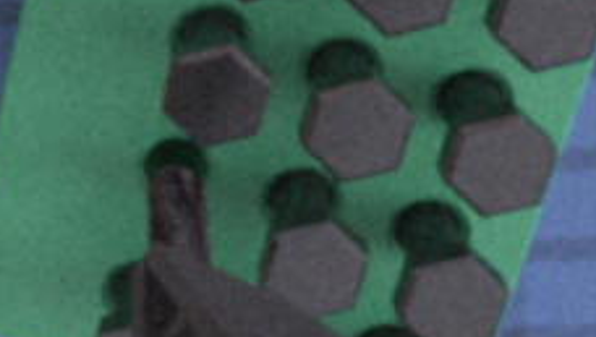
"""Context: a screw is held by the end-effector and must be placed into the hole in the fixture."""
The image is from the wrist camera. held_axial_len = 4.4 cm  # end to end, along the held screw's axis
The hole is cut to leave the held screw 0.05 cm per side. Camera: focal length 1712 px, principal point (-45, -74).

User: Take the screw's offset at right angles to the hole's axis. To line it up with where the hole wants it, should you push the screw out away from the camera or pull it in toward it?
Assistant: Pull in
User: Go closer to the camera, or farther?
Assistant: Closer.
